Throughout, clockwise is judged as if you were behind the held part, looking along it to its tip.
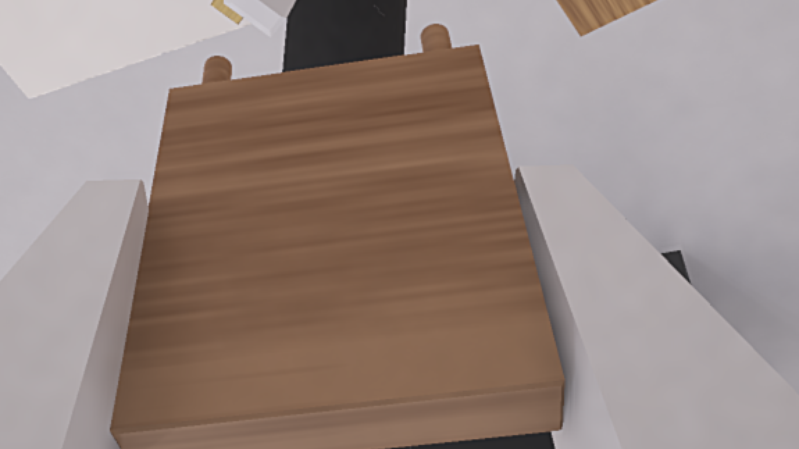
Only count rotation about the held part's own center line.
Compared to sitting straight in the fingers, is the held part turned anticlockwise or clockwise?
Anticlockwise
